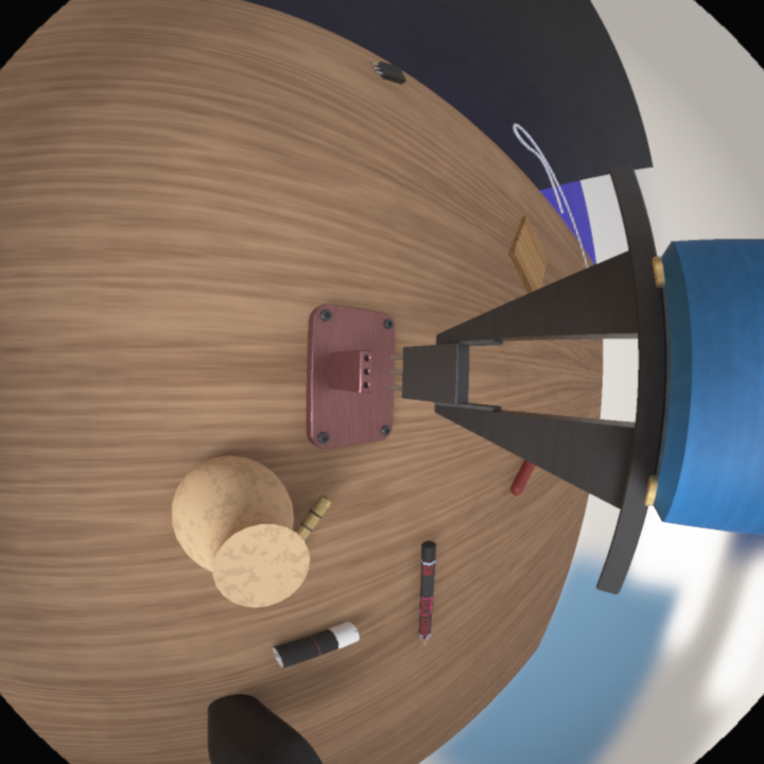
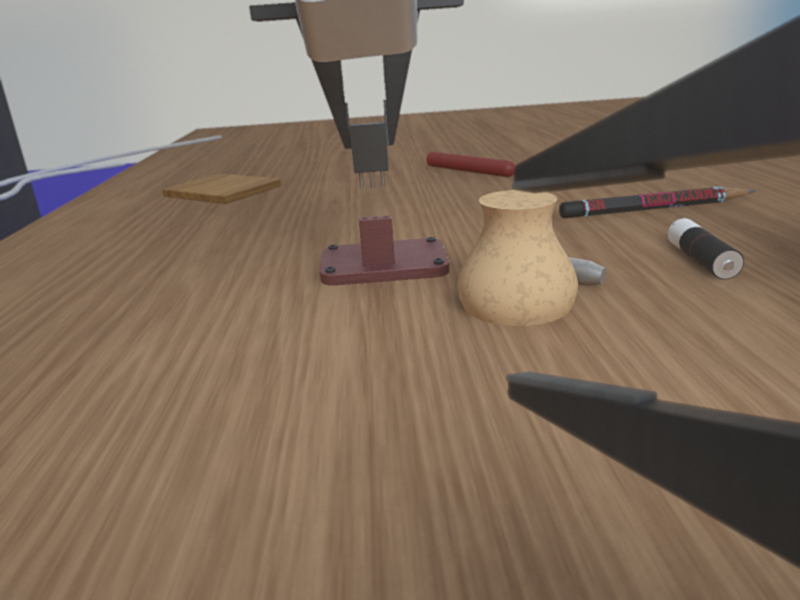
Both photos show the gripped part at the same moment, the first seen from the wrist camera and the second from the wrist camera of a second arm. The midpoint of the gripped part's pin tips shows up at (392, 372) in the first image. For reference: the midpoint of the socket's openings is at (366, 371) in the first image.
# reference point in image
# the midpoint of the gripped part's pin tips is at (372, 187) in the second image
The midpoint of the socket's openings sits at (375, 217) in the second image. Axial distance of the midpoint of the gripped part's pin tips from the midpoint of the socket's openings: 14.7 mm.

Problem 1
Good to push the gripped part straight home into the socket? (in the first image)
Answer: Yes. It's lined up and straight, so push it straight in.
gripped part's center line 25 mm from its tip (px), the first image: (451, 373)
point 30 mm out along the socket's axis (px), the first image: (425, 373)
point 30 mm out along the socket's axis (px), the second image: (370, 155)
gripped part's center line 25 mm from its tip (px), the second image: (368, 133)
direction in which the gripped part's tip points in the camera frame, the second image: [0.07, 0.92, 0.38]
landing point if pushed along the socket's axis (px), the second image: (375, 217)
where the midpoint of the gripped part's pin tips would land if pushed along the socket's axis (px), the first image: (366, 371)
